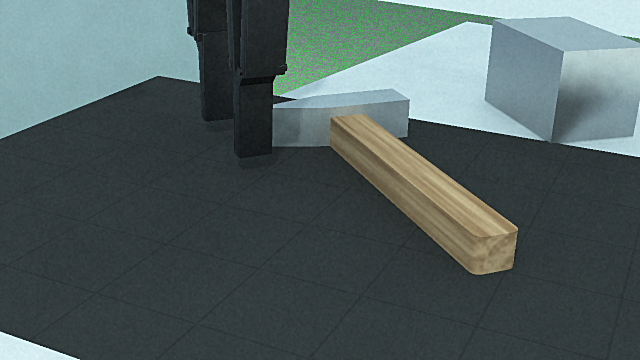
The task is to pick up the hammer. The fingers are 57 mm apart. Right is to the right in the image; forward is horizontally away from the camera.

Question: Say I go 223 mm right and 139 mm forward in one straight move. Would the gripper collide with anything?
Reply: Yes
